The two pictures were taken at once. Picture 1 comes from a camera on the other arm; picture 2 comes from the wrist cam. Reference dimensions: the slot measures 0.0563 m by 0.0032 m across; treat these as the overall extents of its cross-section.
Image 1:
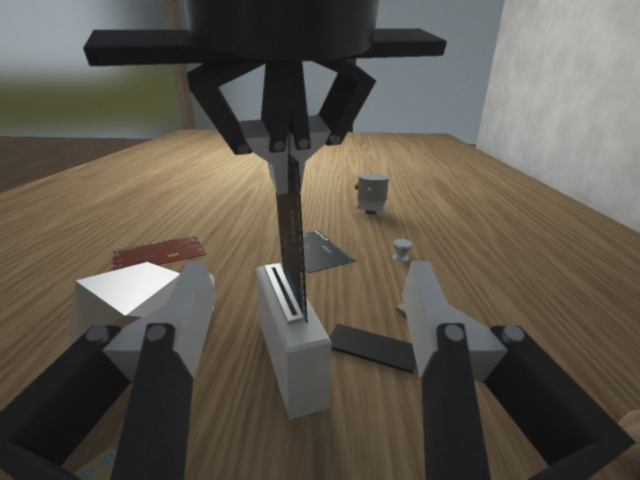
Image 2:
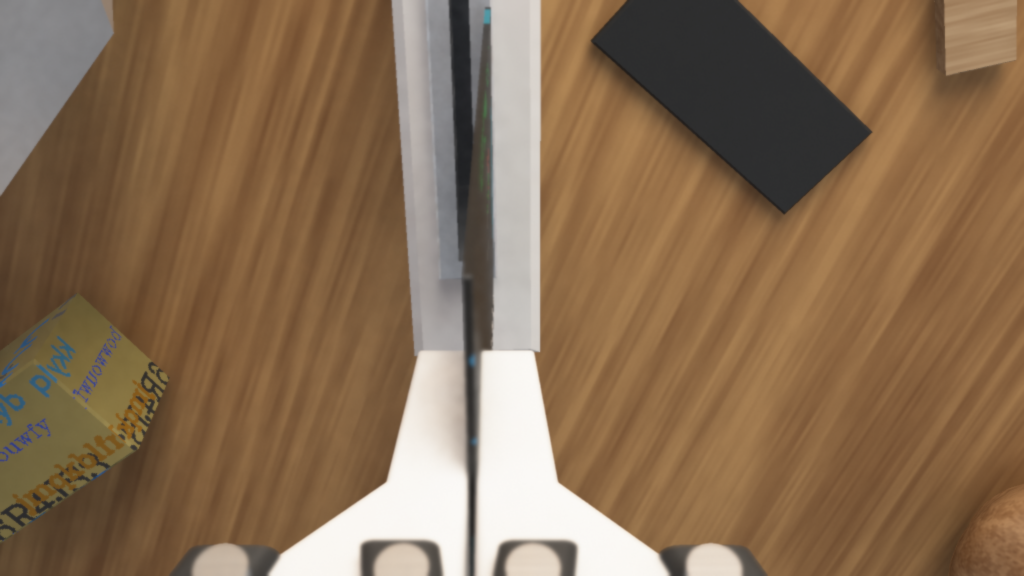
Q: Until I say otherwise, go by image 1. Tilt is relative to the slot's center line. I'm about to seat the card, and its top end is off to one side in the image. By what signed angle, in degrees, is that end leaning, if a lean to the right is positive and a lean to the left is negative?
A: -2°
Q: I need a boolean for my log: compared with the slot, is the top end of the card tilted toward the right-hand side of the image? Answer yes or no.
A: no
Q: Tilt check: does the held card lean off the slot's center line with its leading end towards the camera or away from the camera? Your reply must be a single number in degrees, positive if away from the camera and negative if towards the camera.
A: 2
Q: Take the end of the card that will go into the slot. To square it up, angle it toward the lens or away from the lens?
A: Toward the lens
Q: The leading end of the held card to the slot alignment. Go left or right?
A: Left
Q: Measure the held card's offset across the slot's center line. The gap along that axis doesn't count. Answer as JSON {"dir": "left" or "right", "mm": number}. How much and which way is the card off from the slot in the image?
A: {"dir": "right", "mm": 7}
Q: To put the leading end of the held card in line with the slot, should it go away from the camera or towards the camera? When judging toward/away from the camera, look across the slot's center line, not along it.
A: Away
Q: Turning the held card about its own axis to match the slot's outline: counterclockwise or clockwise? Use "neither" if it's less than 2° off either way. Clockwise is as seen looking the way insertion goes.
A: neither
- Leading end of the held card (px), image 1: (293, 294)
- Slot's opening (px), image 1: (282, 288)
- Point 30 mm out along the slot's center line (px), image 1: (281, 244)
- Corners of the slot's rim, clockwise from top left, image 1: (270, 267), (275, 266), (297, 314), (292, 315)
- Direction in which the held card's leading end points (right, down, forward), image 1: [0.03, 0.89, 0.46]
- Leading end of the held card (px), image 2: (489, 169)
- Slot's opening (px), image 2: (462, 107)
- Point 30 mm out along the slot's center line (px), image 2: (463, 177)
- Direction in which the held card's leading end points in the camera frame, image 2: [0.00, -0.49, 0.87]
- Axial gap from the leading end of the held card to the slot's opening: 1 mm
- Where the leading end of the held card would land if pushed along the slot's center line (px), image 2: (489, 166)
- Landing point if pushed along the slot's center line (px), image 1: (293, 296)
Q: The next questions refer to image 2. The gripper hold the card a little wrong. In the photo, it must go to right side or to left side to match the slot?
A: Left side
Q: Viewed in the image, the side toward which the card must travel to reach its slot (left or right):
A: Left
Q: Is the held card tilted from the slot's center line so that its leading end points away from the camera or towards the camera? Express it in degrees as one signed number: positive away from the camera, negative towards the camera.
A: -1
